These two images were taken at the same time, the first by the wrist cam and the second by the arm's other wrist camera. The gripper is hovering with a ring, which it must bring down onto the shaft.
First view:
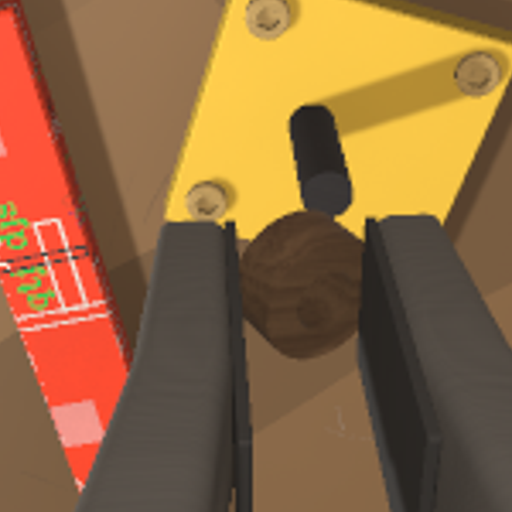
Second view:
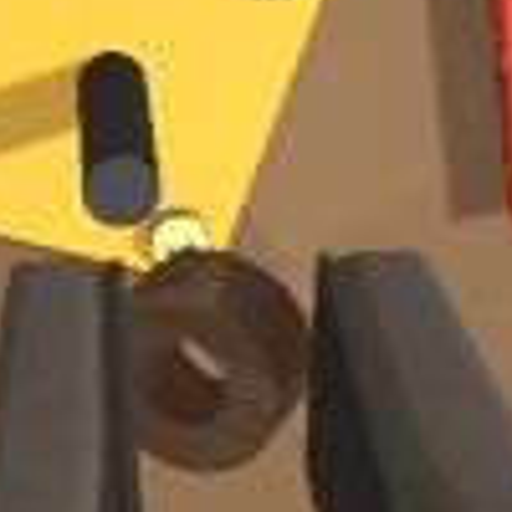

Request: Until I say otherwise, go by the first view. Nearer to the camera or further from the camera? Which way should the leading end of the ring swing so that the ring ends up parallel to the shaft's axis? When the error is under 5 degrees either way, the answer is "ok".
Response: Further
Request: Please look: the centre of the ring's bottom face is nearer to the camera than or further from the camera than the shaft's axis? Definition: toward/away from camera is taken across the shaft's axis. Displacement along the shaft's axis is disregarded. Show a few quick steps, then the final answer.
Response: The first view: leading end at (288, 268), shaft at (327, 196)
The second view: leading end at (222, 337), shaft at (122, 192)
Let g be the gap along the axis, d the offset away from the first view's camera, and s the offset to the right in the first view
s ≈ -6.5 mm
In the first view it looks 7.3 mm out along the axis: 0.48 g + 0.88 d + 0.04 s = 7.3
In the second view it looks 12.1 mm out along the axis: 0.47 g - 0.88 d + 0.09 s = 12.1
Solving: g = 21.3 mm, d = -3.0 mm
Answer: Nearer
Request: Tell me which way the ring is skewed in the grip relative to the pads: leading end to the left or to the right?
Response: Left
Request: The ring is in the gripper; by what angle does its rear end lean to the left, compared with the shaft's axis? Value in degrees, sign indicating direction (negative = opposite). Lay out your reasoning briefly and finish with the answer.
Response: Leading end at (288, 268)
10 mm back along its center line: (338, 311)
If it were straight, that would be at (294, 316)
The difference has a component of 43.6 px to the right
At about 9.12 px/mm, that's 43.6 / 9.12 = 4.8 mm
Its rear end leans asin(4.8 / 10) = 29° that way, so its leading end points to the left
Answer: -29
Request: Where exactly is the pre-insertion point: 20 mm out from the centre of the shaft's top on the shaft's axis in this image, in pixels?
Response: (344, 274)
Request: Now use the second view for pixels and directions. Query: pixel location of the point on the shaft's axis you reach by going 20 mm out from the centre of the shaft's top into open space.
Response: (133, 312)
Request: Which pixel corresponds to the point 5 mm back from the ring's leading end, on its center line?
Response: (195, 367)
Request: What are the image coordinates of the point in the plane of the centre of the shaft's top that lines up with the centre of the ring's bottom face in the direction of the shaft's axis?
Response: (199, 208)
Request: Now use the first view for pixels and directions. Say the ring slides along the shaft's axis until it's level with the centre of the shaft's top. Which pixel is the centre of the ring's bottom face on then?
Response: (276, 185)
